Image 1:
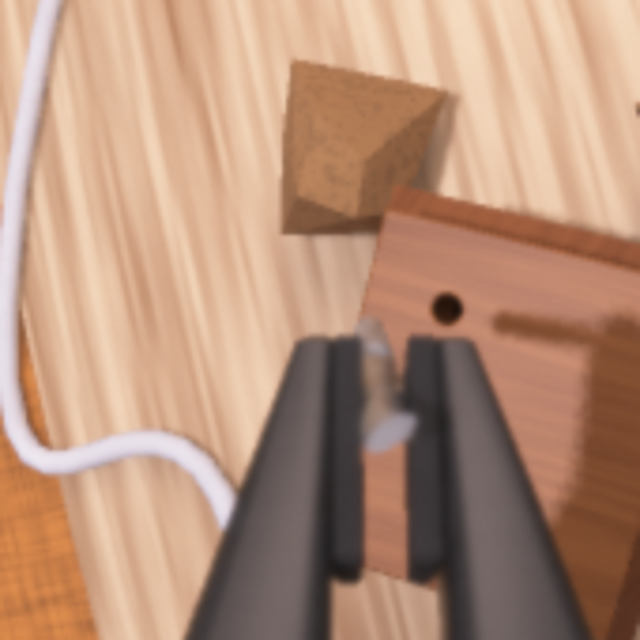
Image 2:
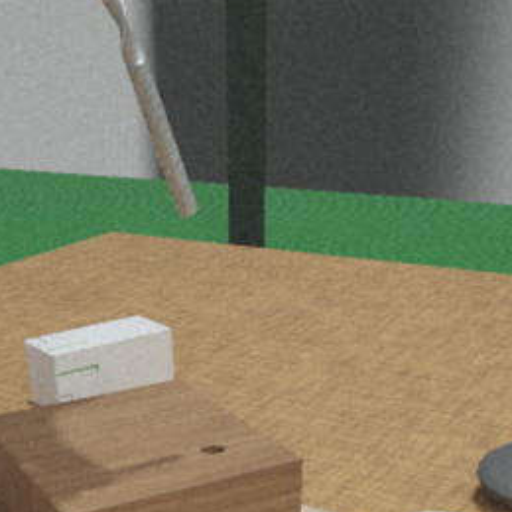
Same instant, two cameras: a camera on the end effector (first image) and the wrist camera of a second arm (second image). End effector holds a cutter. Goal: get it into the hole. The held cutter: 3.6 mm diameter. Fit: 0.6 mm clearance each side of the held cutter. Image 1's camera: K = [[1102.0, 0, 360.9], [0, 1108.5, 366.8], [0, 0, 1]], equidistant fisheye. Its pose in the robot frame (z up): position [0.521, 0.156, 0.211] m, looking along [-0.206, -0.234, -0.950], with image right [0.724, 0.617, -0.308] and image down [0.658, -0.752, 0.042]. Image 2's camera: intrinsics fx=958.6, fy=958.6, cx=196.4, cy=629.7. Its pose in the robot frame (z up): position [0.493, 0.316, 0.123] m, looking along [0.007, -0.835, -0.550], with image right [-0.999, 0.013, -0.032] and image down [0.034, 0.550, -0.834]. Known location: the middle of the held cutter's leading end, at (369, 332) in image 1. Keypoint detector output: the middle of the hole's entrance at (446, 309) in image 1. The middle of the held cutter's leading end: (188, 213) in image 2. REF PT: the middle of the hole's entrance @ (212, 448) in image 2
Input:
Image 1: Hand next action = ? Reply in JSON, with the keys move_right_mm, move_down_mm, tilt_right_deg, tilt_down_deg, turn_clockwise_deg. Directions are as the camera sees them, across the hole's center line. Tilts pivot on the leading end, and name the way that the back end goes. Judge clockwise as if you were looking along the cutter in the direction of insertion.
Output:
{"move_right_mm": -1.7, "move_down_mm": -2.9, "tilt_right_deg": -19, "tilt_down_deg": -6, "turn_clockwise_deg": 0}
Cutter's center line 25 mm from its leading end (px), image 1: (375, 362)
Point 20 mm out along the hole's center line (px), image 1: (412, 308)
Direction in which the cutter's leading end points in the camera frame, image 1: [-0.02, -0.14, 0.99]
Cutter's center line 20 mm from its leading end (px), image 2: (148, 97)
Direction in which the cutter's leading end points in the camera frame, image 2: [0.34, 0.70, 0.63]
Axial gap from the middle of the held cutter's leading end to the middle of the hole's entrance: 45.1 mm
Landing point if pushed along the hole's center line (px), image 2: (196, 446)
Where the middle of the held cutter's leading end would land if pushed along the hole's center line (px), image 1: (457, 328)
